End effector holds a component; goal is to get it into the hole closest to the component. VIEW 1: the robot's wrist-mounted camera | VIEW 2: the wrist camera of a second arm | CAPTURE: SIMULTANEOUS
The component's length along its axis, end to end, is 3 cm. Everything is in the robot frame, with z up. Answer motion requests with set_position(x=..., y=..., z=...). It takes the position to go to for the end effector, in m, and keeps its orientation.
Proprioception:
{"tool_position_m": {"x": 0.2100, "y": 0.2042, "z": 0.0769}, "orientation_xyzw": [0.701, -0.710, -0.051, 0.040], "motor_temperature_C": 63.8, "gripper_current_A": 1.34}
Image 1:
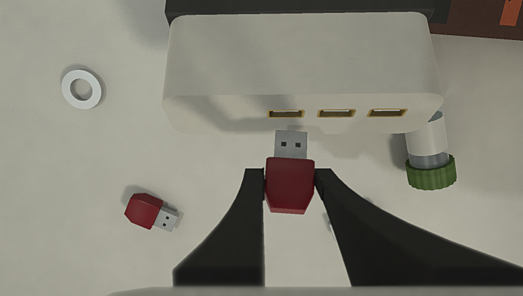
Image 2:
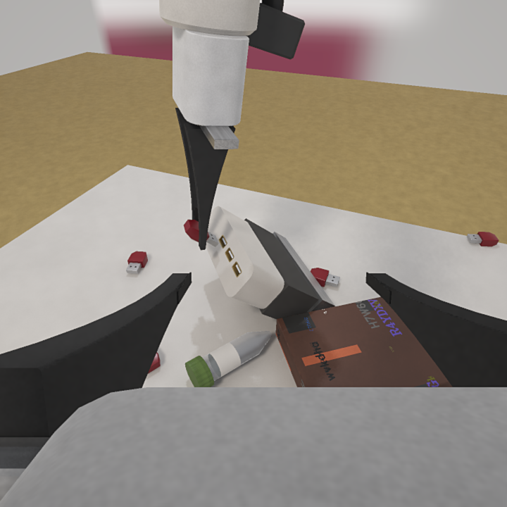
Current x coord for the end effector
0.2100 m
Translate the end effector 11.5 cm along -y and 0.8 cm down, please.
set_position(x=0.2100, y=0.0892, z=0.0689)
